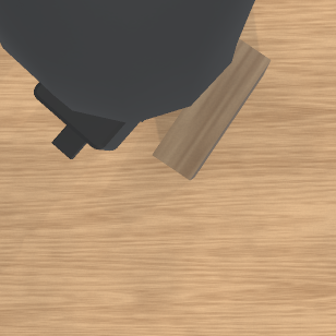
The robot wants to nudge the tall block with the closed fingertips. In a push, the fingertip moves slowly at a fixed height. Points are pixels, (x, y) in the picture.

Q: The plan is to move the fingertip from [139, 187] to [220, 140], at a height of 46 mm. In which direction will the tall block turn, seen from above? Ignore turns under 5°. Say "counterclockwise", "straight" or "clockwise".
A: counterclockwise
